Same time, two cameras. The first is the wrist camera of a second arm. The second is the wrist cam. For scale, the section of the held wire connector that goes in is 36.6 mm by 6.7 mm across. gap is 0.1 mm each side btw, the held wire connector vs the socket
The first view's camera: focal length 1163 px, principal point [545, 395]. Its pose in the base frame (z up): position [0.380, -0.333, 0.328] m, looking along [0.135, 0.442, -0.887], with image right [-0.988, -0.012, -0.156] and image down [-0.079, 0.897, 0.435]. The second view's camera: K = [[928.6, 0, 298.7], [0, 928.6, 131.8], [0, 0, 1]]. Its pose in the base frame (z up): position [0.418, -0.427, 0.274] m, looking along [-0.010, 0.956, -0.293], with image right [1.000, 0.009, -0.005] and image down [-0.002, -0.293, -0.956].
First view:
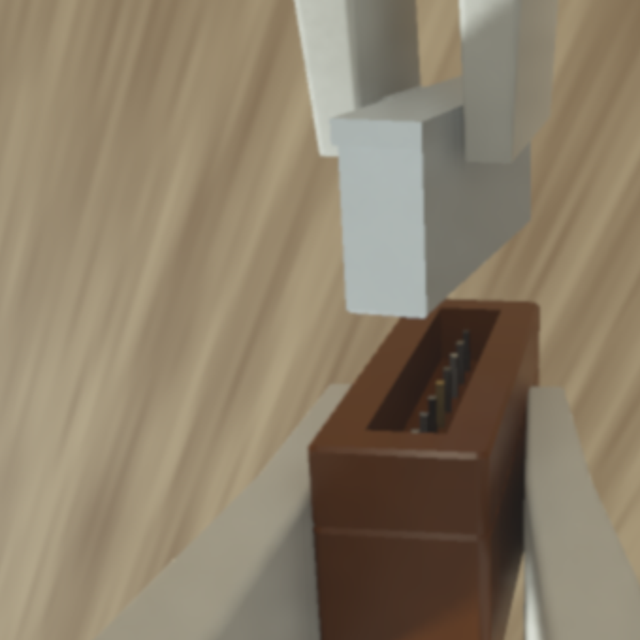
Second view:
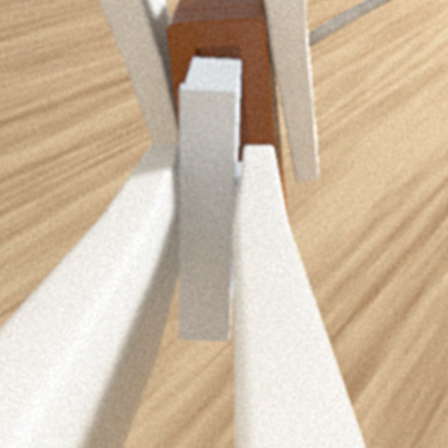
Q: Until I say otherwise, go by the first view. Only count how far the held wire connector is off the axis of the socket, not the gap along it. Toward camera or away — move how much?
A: 1.9 mm away from the camera.

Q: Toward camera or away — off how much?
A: 1.9 mm toward the camera.

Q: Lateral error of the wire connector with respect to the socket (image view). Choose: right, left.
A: Right

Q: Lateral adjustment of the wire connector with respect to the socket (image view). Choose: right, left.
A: Left

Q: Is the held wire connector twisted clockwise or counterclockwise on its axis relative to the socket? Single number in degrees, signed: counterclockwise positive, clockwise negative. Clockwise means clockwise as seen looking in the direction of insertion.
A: -7.2

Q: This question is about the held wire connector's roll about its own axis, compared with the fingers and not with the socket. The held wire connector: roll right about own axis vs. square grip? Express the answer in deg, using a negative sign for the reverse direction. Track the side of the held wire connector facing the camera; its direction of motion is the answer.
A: -1.6
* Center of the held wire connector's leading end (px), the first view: [452, 261]
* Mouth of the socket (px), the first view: [443, 361]
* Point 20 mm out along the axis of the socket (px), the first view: [438, 157]
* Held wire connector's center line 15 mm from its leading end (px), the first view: [449, 98]
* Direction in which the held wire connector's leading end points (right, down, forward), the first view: [-0.01, 0.94, 0.35]
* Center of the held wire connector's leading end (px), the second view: [214, 174]
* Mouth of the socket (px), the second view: [229, 155]
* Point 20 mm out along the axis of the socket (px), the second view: [220, 213]
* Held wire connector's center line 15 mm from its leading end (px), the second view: [206, 221]
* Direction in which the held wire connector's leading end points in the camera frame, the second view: [-0.01, -0.38, 0.92]
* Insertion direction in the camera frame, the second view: [-0.01, -0.38, 0.92]
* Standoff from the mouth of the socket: 10.5 mm
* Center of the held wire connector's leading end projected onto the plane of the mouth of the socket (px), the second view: [219, 146]
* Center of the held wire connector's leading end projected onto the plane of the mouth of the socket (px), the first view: [453, 367]
